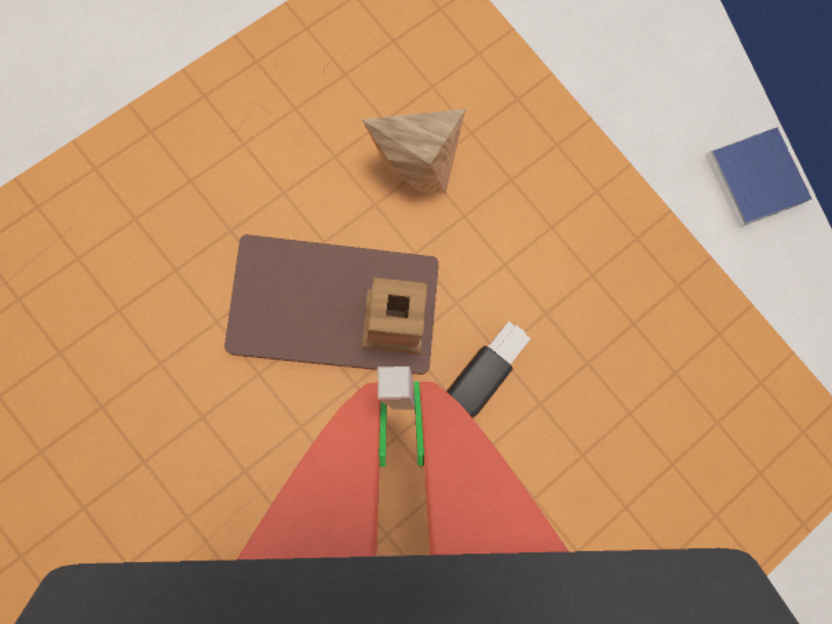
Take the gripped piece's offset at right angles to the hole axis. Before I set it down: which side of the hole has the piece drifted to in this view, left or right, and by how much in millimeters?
Right, 2 millimeters
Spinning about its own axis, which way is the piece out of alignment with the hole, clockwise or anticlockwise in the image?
It's out anticlockwise.
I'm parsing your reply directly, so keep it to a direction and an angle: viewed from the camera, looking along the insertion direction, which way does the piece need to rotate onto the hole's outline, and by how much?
clockwise 6.5°
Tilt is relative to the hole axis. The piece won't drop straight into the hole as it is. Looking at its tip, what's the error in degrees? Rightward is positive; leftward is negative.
+6.8°
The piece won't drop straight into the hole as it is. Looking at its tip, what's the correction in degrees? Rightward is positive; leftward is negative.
-6.8°
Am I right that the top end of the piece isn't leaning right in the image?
Yes
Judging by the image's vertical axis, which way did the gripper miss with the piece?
Down
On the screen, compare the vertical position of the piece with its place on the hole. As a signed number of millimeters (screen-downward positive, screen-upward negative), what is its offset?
+34 mm
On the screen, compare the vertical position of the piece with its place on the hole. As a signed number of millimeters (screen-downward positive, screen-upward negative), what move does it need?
-34 mm
